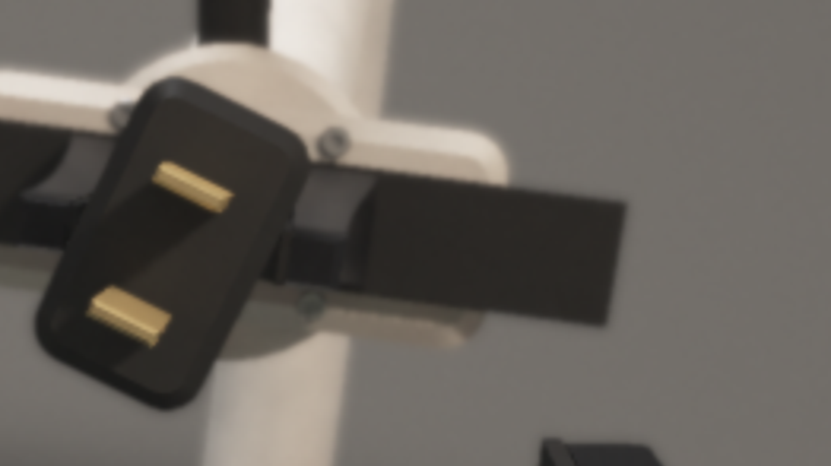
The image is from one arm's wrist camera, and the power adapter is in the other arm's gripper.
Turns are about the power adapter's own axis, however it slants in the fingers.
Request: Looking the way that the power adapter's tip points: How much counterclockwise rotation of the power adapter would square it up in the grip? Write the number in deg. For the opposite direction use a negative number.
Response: -19
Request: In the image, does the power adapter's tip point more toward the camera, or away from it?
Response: Toward
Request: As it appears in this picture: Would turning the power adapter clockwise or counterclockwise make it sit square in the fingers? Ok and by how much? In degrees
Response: 19° counterclockwise
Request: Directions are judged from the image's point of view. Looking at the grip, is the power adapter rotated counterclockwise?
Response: No
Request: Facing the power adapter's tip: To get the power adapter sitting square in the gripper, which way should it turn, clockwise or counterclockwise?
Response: Counterclockwise
